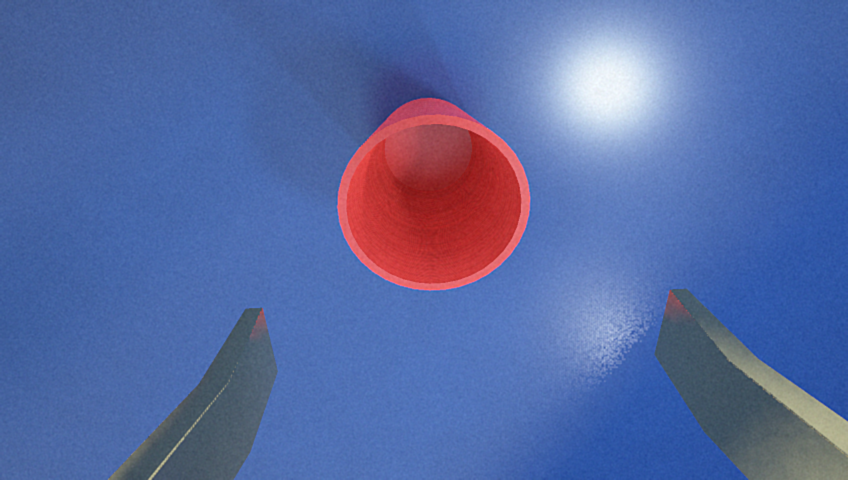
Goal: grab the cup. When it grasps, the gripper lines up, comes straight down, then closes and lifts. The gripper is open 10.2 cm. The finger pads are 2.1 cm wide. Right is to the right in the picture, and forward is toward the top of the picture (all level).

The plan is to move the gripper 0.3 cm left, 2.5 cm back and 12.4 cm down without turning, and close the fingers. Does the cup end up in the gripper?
Yes
